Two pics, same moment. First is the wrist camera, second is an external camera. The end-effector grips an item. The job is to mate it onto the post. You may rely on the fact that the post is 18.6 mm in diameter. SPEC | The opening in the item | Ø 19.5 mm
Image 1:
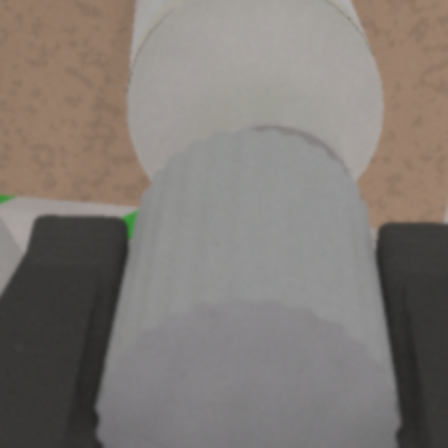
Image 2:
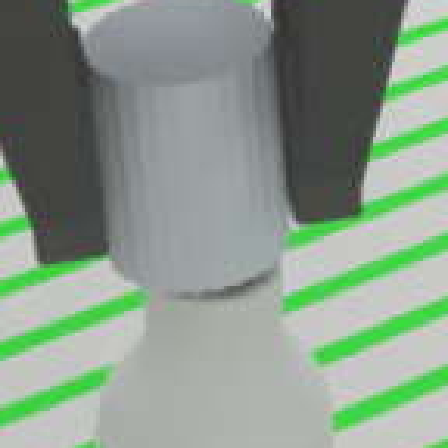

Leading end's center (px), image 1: [252, 234]
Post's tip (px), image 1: [269, 201]
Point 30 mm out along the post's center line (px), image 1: [295, 375]
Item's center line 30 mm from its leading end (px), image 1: [247, 422]
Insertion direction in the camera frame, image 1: [-0.05, -0.39, 0.92]
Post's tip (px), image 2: [213, 262]
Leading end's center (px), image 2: [199, 241]
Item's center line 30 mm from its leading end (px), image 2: [177, 42]
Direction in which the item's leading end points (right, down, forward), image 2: [0.05, 0.88, 0.46]
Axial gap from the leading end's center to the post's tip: 4.4 mm
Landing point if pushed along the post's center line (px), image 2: [199, 269]
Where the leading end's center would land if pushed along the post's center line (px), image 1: [250, 213]

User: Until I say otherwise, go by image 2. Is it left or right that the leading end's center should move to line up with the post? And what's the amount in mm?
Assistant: Right, 1.8 mm

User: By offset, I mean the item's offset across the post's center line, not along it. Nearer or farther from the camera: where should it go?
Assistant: farther

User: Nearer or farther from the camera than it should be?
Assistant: nearer

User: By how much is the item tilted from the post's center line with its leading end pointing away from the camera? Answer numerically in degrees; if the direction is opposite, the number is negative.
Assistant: 0
